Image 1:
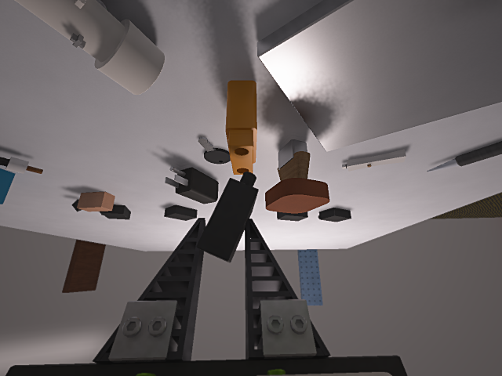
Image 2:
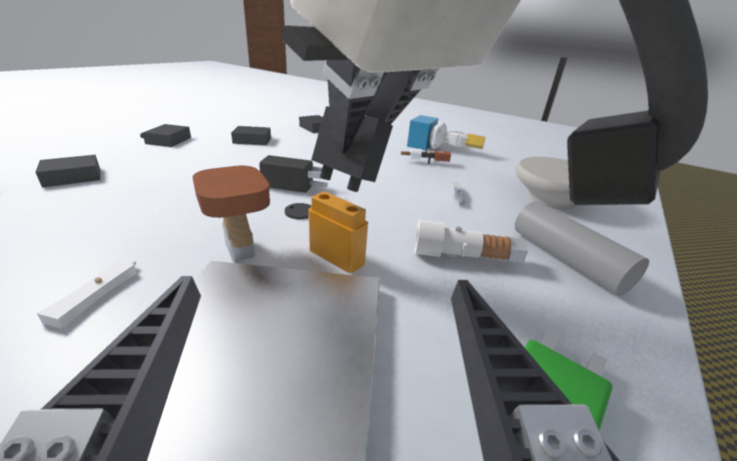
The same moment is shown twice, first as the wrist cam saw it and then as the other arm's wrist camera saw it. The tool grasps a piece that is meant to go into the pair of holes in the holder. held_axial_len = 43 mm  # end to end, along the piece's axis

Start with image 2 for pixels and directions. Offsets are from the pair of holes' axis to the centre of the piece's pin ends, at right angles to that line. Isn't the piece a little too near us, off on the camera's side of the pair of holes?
Yes
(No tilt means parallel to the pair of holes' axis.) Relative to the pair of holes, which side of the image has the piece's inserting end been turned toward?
Left
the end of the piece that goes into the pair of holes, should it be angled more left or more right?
right
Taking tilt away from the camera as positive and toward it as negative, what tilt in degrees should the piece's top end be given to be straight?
-17°
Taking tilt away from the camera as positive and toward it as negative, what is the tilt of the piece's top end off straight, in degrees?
+17°
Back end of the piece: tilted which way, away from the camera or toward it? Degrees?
Away from the camera, 17°
